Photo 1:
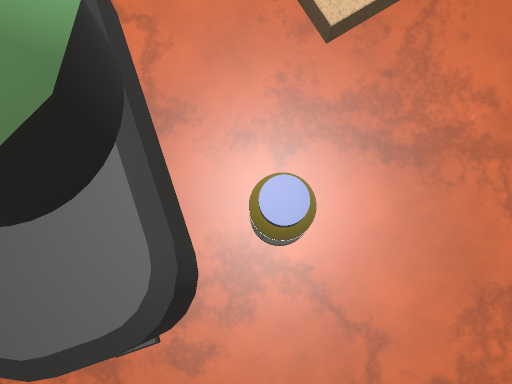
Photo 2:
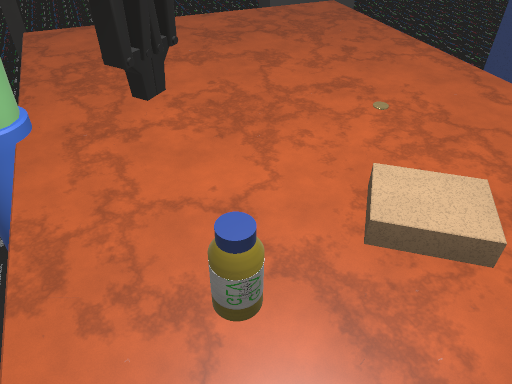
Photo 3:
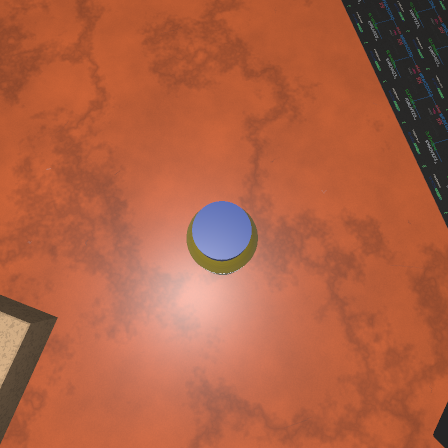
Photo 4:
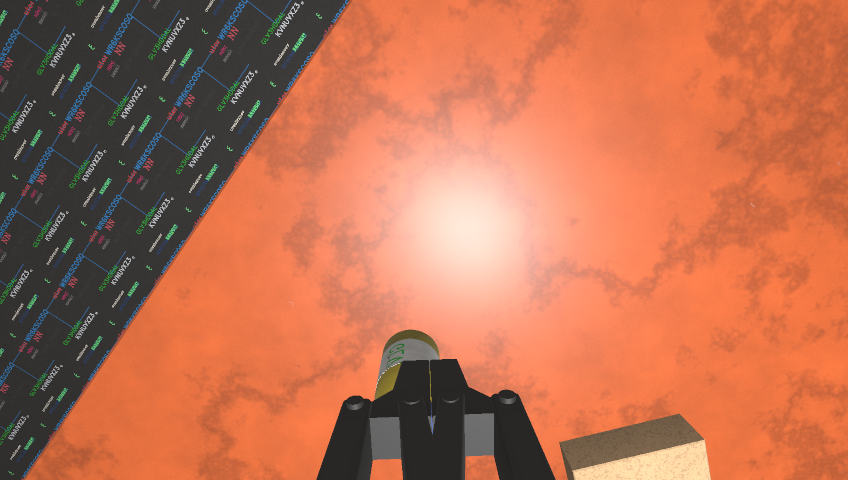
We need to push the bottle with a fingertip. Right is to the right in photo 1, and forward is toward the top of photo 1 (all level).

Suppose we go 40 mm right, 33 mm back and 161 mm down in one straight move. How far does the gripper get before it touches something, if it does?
About 160 mm
